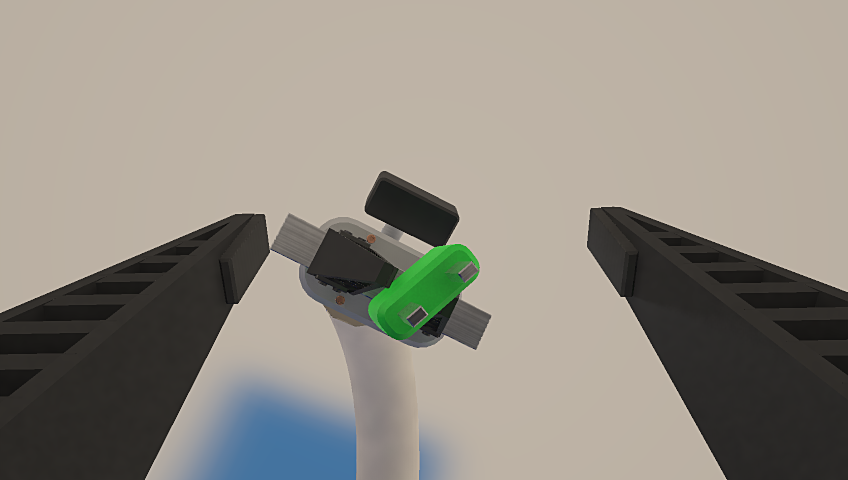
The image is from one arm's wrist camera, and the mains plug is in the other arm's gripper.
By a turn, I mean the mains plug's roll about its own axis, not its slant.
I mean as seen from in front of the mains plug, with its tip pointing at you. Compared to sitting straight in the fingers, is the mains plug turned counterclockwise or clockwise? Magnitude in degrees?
Clockwise, 24°

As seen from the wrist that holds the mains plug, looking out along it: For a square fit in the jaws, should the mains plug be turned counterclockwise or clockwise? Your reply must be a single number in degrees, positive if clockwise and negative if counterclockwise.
24

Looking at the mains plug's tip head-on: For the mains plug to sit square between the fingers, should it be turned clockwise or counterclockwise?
Counterclockwise
